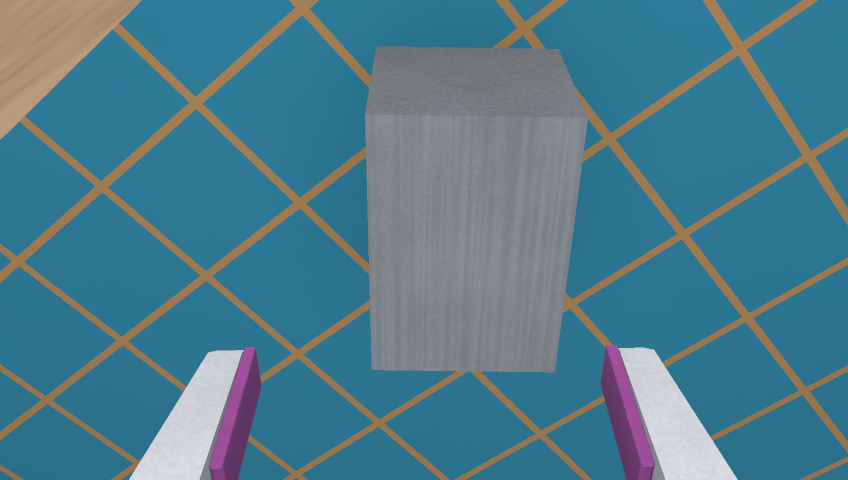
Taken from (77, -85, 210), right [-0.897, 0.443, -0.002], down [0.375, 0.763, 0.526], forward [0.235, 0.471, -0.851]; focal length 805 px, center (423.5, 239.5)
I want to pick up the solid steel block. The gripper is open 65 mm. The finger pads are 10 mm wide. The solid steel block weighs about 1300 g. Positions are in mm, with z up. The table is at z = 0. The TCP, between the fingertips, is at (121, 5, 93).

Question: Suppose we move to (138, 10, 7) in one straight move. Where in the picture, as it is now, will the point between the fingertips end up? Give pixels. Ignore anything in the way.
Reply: (382, 198)

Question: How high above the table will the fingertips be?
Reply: 7 mm

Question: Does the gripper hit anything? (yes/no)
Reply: yes

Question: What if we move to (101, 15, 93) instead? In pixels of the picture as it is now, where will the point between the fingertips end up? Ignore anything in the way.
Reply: (548, 364)

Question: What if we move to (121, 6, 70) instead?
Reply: (431, 296)

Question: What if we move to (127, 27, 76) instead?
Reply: (448, 390)

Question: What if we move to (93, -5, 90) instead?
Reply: (543, 264)

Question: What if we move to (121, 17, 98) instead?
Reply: (458, 426)

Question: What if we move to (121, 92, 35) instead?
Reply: (556, 436)

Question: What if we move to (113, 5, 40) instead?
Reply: (455, 212)
